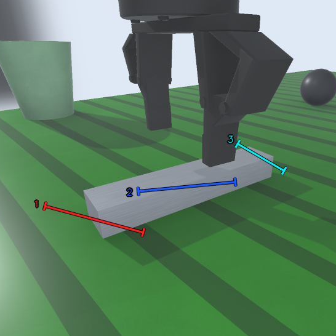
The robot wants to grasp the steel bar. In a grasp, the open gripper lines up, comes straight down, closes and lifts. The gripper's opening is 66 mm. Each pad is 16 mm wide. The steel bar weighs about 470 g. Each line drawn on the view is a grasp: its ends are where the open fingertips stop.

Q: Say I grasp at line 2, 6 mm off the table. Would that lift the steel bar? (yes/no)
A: no
